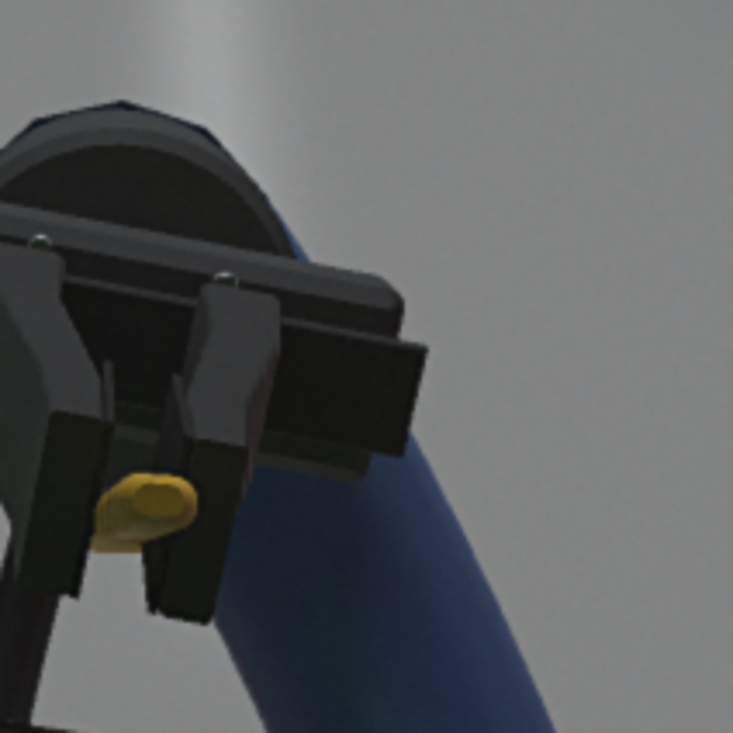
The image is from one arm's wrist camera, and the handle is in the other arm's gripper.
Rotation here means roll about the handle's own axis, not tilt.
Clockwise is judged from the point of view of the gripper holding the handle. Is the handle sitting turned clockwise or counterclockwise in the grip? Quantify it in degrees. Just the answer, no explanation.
Clockwise, 6 degrees
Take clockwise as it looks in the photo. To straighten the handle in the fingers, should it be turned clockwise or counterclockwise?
Clockwise
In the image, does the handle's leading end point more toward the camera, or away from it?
Toward
